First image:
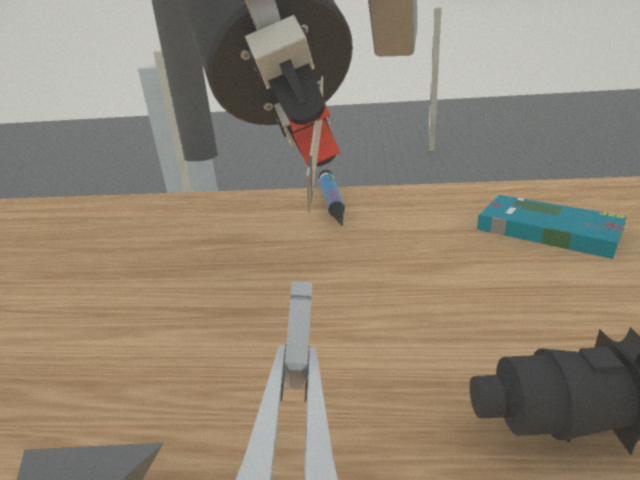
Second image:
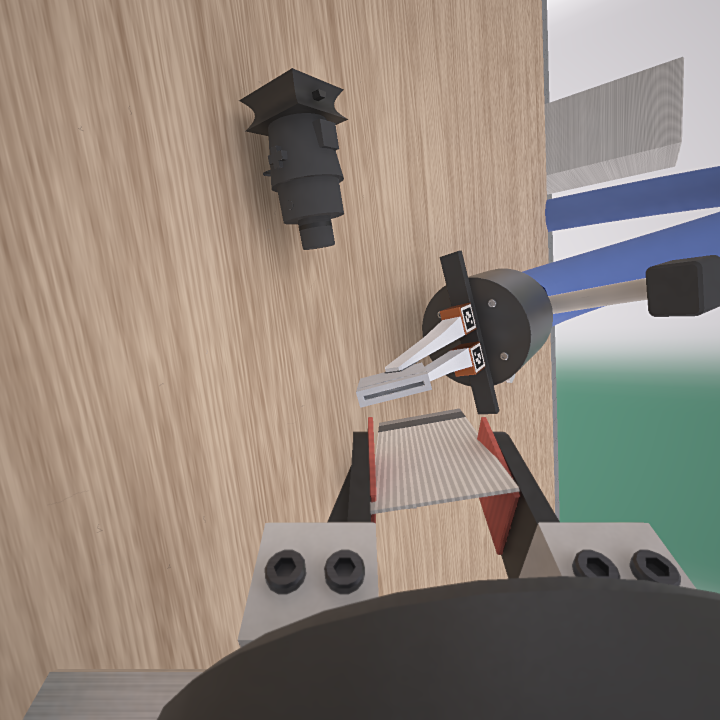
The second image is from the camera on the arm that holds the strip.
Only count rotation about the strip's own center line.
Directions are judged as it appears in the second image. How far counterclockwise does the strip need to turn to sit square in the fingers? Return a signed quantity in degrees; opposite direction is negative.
-12
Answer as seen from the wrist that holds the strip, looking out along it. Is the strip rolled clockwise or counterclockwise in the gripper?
counterclockwise
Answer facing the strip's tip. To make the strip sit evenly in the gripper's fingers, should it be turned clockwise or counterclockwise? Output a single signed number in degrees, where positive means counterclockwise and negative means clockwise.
12
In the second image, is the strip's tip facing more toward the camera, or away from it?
away
